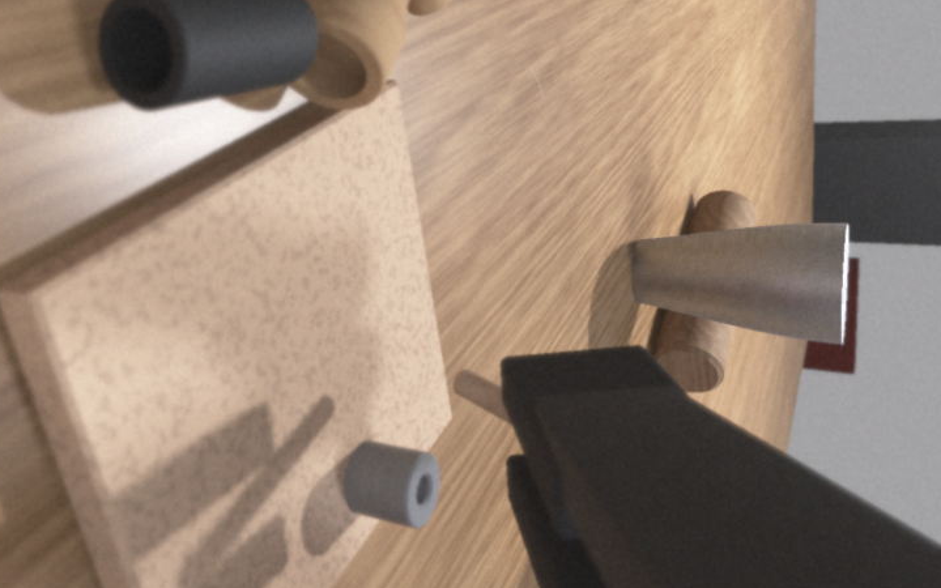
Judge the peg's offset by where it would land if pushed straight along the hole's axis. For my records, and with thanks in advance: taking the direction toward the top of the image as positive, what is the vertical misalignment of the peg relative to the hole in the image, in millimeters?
+19 mm
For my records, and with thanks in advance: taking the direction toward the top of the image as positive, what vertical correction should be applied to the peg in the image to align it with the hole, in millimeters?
-19 mm
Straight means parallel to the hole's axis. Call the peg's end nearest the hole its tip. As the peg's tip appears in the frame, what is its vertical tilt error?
Tip tilted up
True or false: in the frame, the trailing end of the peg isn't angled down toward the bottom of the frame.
False
